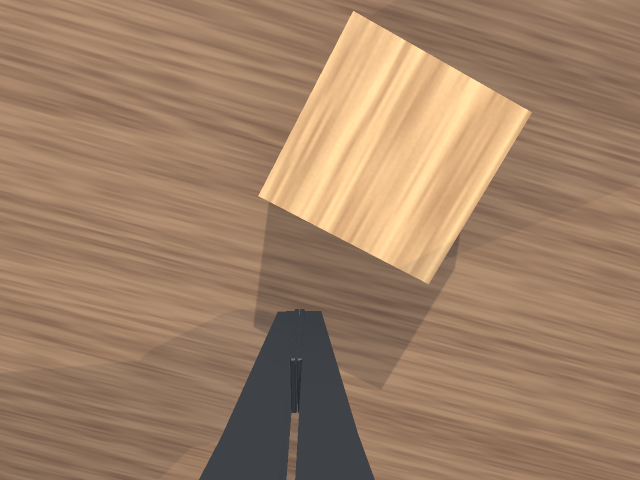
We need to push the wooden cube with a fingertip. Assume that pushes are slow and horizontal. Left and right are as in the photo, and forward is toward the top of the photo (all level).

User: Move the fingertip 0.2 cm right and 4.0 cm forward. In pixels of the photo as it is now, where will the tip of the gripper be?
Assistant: [308, 179]

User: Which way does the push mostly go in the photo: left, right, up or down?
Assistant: up

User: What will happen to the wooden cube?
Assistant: It slides, and turns clockwise by about 20° (seen from above).
